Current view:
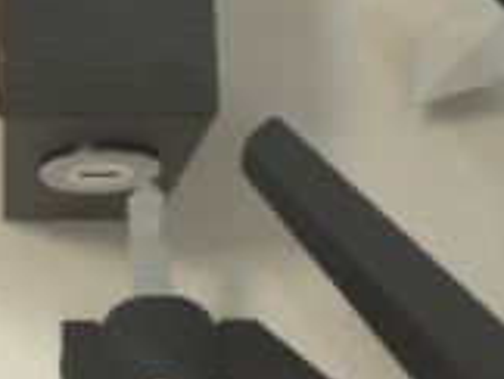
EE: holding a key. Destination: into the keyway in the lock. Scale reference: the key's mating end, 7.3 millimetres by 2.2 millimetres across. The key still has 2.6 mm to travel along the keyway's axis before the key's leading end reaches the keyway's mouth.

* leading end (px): (145, 184)
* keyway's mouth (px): (99, 174)
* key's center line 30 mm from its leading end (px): (156, 337)
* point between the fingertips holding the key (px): (154, 341)
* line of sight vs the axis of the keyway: 71 degrees
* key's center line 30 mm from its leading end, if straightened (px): (150, 337)
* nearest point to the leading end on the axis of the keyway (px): (100, 187)
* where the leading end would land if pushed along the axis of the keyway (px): (144, 171)
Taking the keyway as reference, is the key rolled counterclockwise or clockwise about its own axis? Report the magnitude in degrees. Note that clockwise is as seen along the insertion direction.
Unclear from this view: probably between 10 degrees clockwise and 29 degrees counterclockwise. I'd look again from closer, or from another side.
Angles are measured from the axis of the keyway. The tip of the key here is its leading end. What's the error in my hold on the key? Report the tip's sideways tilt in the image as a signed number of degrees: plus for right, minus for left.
-2°
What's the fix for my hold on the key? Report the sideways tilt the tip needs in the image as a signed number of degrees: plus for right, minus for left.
2°
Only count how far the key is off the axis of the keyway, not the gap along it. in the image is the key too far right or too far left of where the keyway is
too far right
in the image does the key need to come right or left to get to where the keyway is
left
